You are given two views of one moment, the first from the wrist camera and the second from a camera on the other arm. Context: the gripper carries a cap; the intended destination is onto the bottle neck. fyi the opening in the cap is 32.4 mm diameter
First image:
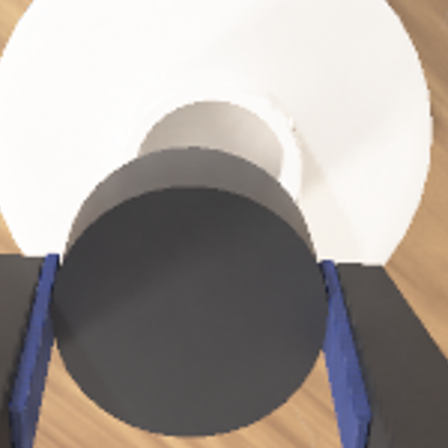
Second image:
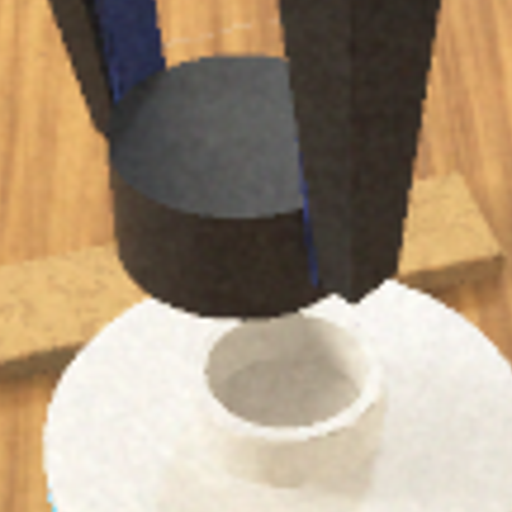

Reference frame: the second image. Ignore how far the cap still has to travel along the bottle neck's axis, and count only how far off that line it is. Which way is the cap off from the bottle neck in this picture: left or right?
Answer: left
